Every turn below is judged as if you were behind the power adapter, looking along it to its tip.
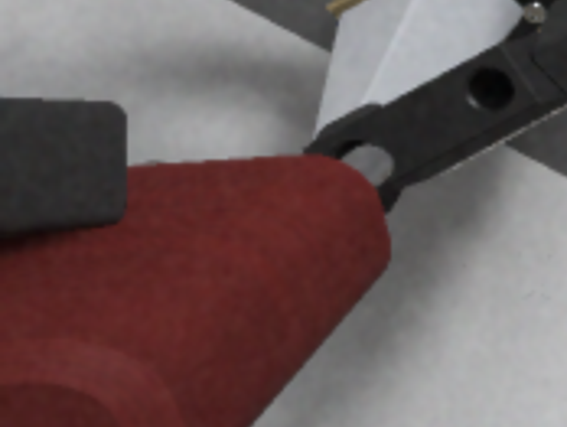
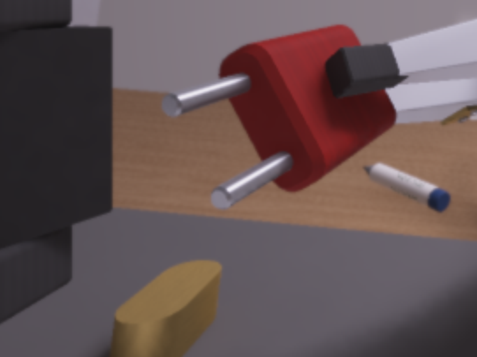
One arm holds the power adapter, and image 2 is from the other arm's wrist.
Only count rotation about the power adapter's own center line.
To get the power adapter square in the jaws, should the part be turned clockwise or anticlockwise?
clockwise
